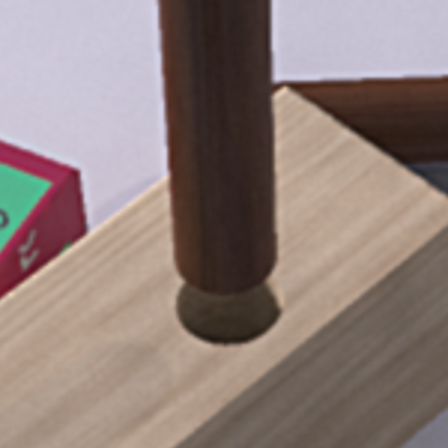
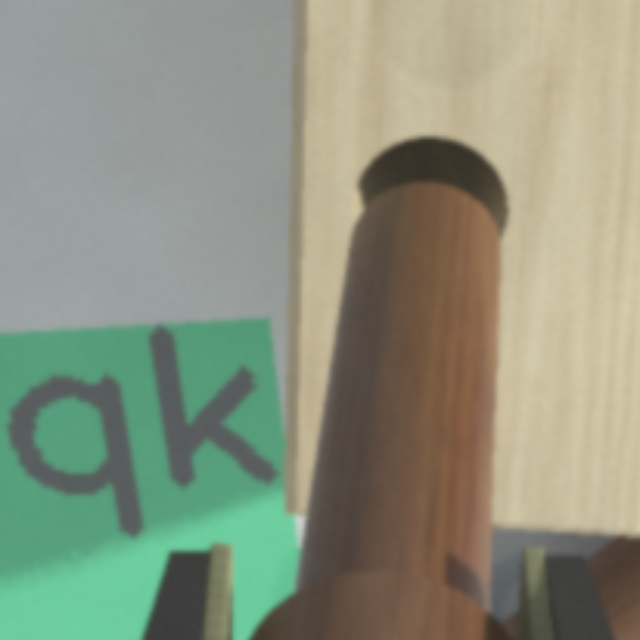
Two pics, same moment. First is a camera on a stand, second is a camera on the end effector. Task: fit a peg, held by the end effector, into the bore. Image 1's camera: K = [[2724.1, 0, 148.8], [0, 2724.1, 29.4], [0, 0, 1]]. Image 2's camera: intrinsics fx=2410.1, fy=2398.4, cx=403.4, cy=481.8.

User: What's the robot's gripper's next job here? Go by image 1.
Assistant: It's lined up and straight, so push it straight in.
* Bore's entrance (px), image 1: (229, 303)
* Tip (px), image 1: (225, 255)
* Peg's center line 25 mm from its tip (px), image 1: (220, 136)
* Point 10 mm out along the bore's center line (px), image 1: (225, 259)
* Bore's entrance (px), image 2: (430, 209)
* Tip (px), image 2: (425, 251)
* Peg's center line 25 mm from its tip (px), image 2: (413, 373)
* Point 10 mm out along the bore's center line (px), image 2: (426, 248)
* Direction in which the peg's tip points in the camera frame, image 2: [0.05, -0.53, 0.85]
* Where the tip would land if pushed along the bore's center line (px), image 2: (429, 209)
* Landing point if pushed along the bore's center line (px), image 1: (229, 303)
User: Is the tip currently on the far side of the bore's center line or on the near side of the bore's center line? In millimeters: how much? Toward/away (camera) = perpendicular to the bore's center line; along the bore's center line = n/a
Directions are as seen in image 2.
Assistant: 0.0 mm
